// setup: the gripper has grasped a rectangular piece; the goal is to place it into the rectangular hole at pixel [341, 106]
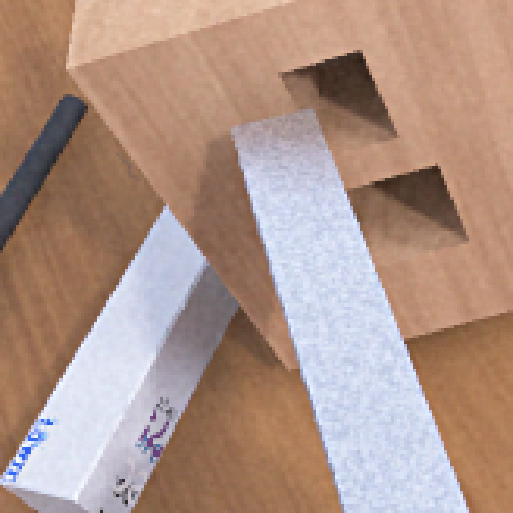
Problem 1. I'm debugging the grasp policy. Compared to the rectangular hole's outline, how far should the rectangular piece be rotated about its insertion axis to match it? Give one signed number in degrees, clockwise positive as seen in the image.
-13°

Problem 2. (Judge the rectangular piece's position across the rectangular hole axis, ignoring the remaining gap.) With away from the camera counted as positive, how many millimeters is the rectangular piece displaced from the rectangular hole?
4.5 mm

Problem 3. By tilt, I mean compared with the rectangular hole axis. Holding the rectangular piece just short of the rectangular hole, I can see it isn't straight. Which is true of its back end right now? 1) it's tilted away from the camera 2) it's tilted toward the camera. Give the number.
2

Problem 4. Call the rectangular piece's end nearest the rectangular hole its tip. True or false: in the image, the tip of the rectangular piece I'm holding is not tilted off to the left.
False

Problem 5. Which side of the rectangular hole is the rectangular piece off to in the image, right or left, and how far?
Left, 9.0 mm

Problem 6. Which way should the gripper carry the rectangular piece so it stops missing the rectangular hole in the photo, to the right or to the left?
It should carry it to the right.

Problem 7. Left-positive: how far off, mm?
9.0 mm
